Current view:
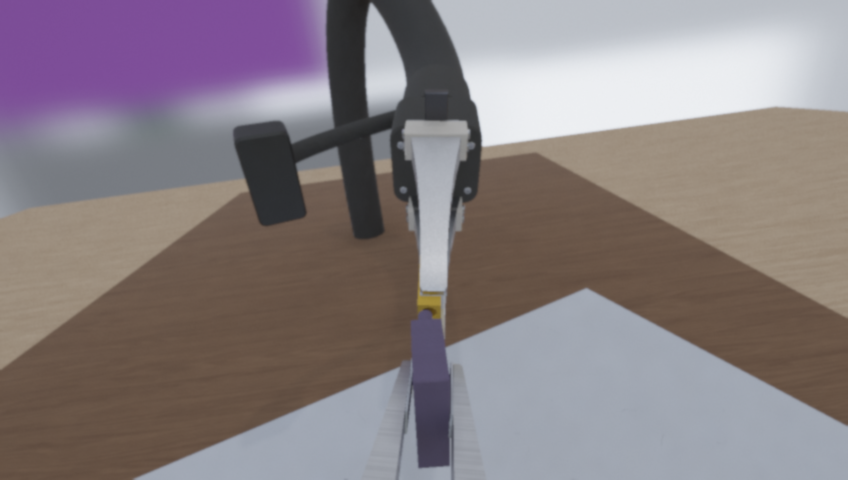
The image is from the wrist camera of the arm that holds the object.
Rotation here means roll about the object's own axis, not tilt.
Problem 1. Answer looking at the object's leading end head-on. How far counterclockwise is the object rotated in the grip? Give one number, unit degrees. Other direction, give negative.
-4
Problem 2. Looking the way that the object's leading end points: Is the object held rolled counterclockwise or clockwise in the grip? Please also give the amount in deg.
counterclockwise, 4 deg
